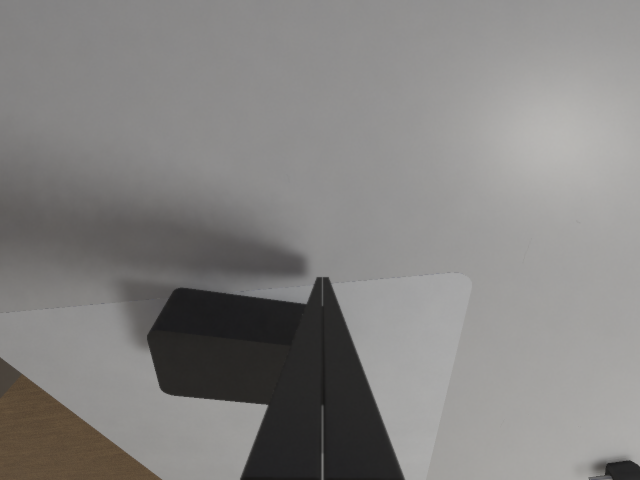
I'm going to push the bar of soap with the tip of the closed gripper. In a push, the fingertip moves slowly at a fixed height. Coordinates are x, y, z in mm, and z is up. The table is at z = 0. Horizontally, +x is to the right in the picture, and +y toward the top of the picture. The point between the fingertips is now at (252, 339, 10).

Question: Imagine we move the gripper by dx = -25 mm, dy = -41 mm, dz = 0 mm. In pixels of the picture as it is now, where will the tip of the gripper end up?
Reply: (275, 340)

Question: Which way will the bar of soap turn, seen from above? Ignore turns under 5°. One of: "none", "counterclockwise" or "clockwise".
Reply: clockwise
